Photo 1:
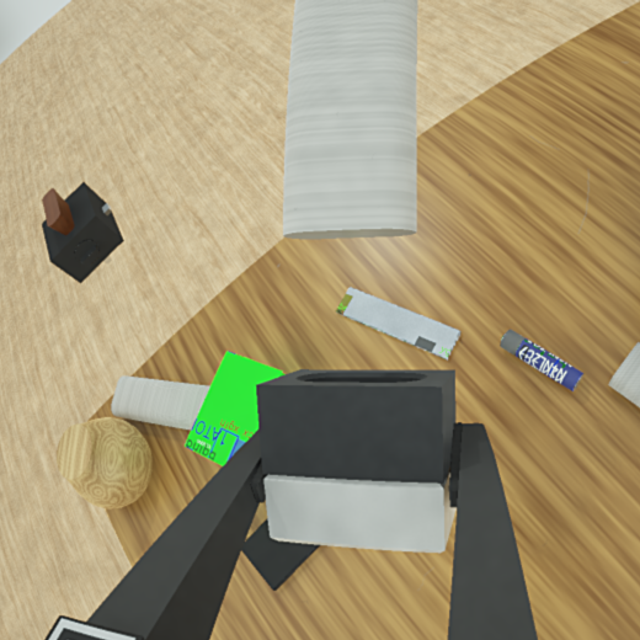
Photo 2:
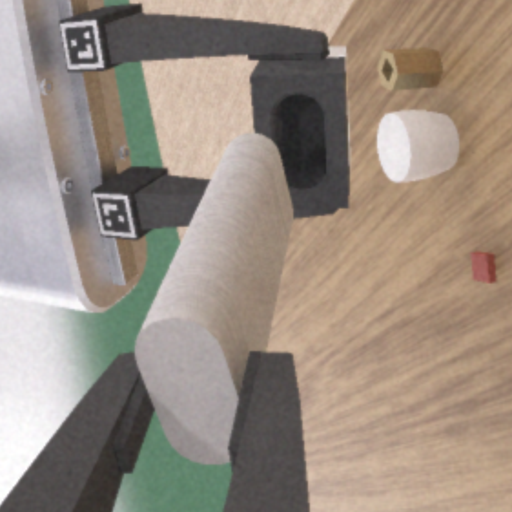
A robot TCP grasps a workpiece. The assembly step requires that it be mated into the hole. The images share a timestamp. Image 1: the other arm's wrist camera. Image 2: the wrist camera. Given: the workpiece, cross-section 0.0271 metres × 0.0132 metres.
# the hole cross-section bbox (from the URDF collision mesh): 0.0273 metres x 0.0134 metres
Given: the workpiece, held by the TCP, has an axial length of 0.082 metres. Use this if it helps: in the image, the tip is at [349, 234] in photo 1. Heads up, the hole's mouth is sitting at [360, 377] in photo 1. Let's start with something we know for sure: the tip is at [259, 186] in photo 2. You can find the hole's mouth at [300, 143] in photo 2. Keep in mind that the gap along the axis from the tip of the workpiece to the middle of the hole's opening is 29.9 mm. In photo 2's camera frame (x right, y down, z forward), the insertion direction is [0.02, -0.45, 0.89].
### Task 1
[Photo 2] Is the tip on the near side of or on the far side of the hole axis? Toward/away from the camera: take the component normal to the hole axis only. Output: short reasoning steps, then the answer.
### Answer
Photo 2: tip at [259, 186], hole at [300, 143]
Photo 1: tip at [349, 234], hole at [360, 377]
Let g be the gap along the axis, d the offset away from photo 2's camera, and s the offset to the right in photo 2
s ≈ -6.9 mm
In photo 2 it looks 12.1 mm out along the axis: 0.33 g + 0.94 d + 0.05 s = 12.1
In photo 1 it looks 28.6 mm out along the axis: 0.99 g - 0.08 d + 0.11 s = 28.6
Solving: g = 29.9 mm, d = 2.8 mm
Answer: Far side

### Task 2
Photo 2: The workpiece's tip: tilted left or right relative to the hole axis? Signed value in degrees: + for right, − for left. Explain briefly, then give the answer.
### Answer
Tip at [259, 186]
50 mm back along its center line: [225, 291]
If it were straight, that would be at [225, 291]
The difference has a component of 0.0 px left
At about 5.53 px/mm, that's 0.0 / 5.53 = 0.0 mm
Its rear end leans asin(0.0 / 50) = 0° that way
Answer: 0

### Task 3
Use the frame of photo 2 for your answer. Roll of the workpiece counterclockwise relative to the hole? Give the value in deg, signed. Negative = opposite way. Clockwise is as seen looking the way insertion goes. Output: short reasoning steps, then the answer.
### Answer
Across its tip, its midline runs from [232, 191] to [286, 181]
Matched to the hole, that would run from [231, 187] to [287, 186]
So it's rolled about 9° counterclockwise
Answer: 9

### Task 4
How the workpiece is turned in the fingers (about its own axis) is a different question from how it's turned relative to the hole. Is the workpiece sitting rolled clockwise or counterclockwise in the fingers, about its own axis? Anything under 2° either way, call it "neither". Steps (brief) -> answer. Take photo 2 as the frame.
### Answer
Across its tip, its midline runs from [232, 191] to [286, 181]
Square in the fingers, that would run from [231, 187] to [287, 186]
So it's rolled about 9° counterclockwise
Answer: Counterclockwise
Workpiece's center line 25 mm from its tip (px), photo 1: [350, 116]
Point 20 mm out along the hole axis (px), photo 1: [358, 283]
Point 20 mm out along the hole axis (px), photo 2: [294, 170]
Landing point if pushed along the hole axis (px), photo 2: [273, 145]
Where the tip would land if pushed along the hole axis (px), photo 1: [352, 382]

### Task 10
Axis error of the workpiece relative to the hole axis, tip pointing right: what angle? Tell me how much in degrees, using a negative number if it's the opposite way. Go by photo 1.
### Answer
0

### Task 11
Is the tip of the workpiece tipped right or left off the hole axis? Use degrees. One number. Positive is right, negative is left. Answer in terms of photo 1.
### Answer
0
